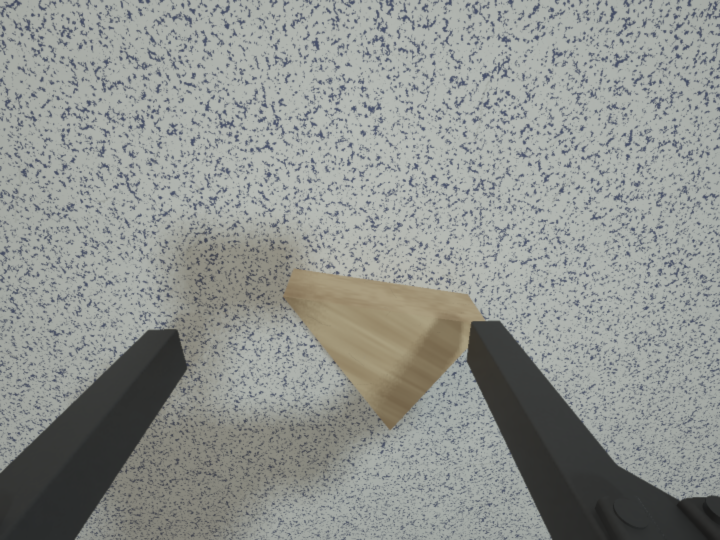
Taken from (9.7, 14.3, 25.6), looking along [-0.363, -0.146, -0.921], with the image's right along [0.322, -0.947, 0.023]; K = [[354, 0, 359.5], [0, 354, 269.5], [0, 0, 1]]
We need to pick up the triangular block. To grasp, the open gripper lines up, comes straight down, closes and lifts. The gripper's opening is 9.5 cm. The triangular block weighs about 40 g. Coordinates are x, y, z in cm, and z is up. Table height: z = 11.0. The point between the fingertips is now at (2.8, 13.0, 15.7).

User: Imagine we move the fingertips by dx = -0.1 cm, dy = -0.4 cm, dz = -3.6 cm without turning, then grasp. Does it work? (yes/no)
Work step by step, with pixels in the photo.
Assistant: Open fingertips: (229, 304) and (451, 299)
Their height above the table: 1.1 cm
Way in: a finger hits the triangular block at (461, 320).
Answer: no

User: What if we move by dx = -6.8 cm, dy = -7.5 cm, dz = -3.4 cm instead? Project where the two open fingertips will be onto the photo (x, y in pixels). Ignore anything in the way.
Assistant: (341, 451) and (522, 445)

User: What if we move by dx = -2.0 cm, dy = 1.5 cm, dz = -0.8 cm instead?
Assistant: (142, 369) and (401, 362)
